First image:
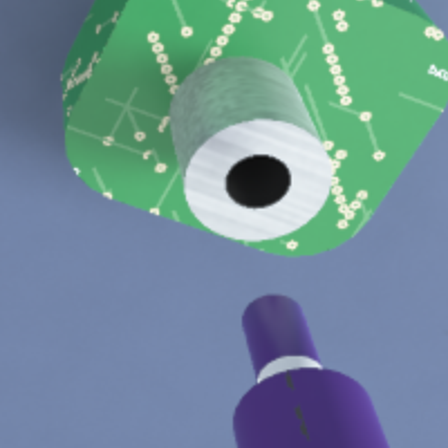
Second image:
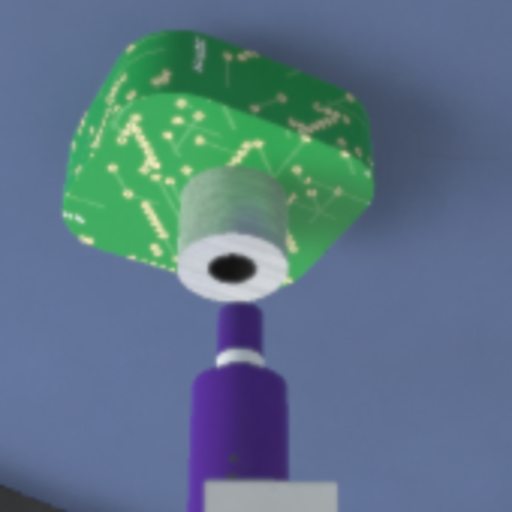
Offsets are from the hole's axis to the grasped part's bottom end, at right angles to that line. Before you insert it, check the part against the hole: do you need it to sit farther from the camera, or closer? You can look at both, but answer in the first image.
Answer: Closer
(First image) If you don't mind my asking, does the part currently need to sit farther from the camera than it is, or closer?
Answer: closer
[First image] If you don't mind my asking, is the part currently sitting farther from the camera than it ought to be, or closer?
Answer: farther
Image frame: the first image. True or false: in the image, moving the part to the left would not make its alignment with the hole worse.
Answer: False
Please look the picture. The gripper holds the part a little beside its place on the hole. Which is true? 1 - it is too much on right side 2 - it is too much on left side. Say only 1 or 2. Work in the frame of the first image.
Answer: 2
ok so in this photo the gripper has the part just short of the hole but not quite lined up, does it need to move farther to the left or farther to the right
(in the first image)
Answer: farther to the right
